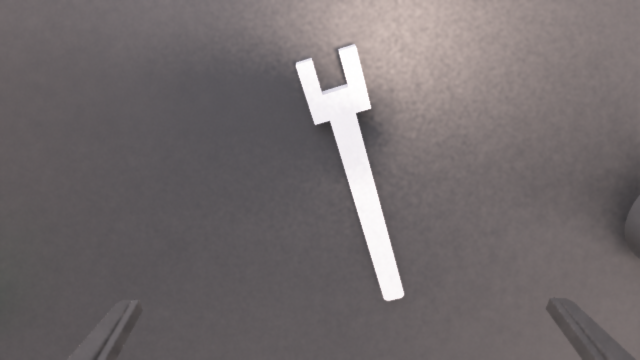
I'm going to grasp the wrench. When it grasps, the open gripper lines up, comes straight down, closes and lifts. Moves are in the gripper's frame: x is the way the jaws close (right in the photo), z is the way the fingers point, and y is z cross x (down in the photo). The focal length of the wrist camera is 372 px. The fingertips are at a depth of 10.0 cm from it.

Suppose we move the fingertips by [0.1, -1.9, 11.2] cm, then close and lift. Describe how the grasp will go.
The fingers miss it, and close on air.

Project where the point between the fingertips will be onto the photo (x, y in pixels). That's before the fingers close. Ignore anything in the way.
[332, 113]

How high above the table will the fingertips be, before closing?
2.2 cm

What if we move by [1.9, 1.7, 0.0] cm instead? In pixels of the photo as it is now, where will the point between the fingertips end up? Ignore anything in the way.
[408, 347]

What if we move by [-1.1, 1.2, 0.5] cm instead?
[307, 320]

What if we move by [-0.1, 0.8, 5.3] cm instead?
[333, 219]
